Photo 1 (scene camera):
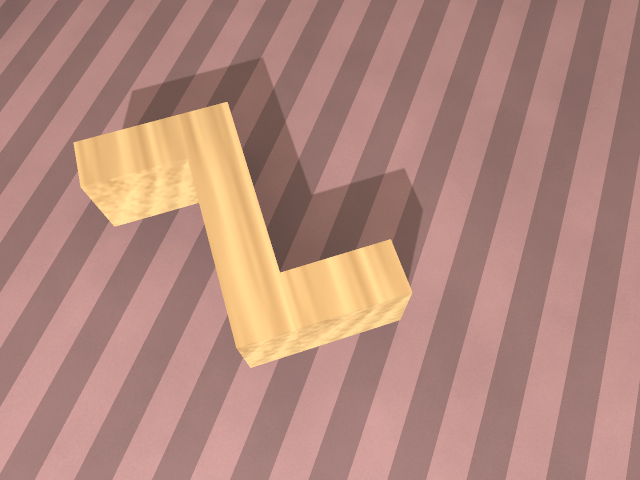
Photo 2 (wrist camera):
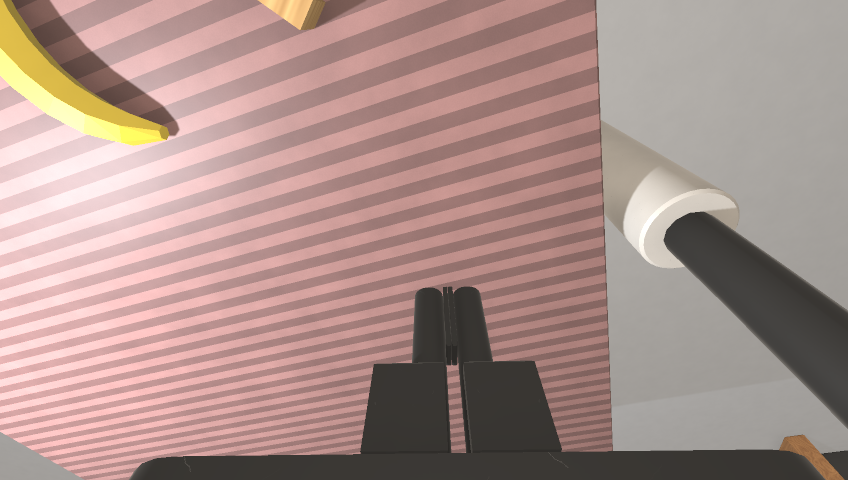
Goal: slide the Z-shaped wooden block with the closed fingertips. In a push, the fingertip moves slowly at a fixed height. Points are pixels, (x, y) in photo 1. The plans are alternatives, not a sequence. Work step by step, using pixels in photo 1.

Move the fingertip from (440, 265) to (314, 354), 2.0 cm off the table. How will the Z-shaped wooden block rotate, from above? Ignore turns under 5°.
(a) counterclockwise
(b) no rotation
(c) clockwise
Center of mass: (238, 232)
Looking along the push, its line passes 5.6 cm left of the center of mass.
Pushing on the left turns it clockwise.
Answer: c

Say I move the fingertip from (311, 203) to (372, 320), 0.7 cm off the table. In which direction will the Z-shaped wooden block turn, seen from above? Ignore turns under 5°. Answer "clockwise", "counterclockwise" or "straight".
Center of mass: (238, 232)
Looking along the push, its line passes 3.2 cm left of the center of mass.
Pushing on the left turns it clockwise.
Answer: clockwise

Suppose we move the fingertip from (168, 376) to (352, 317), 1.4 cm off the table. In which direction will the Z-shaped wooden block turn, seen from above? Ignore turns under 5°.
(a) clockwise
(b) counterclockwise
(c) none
Center of mass: (238, 232)
Looking along the push, its line passes 4.5 cm right of the center of mass.
Pushing on the right turns it counterclockwise.
Answer: b

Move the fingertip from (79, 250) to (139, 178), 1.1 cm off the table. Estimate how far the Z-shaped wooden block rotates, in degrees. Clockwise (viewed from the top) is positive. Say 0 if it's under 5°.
Center of mass: (238, 232)
Looking along the push, its line passes 5.2 cm left of the center of mass.
Pushing on the left turns it clockwise.
Answer: 21

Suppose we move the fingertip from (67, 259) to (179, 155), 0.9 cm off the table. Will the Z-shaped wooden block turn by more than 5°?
Center of mass: (238, 232)
Looking along the push, its line passes 4.8 cm left of the center of mass.
Pushing on the left turns it clockwise.
Answer: Yes.
